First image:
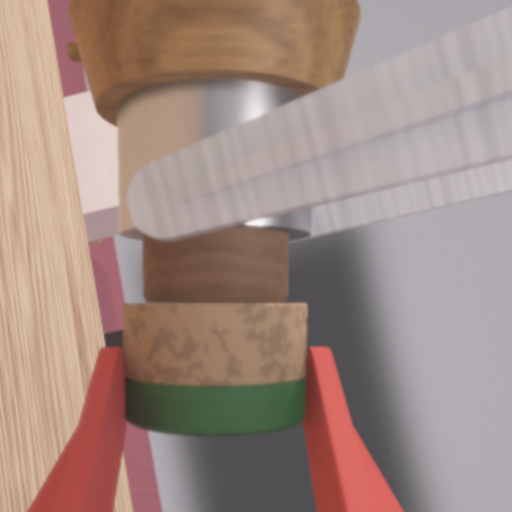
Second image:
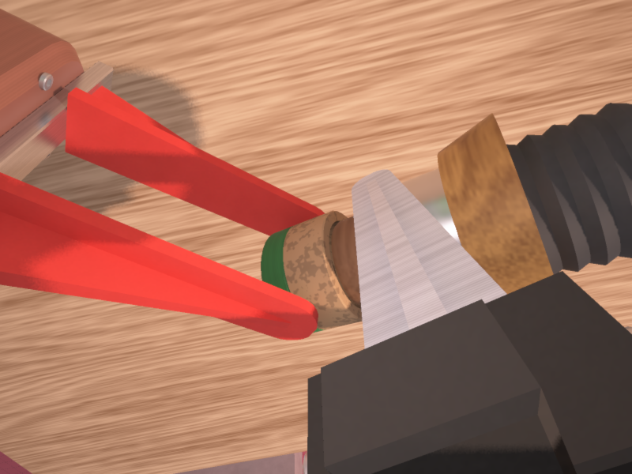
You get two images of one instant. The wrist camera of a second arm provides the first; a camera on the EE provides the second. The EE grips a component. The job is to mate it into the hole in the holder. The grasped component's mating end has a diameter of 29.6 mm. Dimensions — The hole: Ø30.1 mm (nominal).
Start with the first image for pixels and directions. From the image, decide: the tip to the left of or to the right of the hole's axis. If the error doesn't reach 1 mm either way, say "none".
none
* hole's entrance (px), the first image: (215, 303)
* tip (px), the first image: (215, 302)
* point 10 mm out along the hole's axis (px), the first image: (215, 254)
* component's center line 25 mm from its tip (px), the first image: (215, 177)
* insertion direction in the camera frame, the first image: [0.00, 0.99, 0.12]
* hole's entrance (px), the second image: (352, 263)
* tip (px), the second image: (352, 264)
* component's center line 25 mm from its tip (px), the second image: (425, 241)
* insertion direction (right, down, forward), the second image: [-0.85, 0.31, 0.44]
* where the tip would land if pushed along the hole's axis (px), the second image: (352, 264)
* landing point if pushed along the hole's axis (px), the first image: (215, 303)
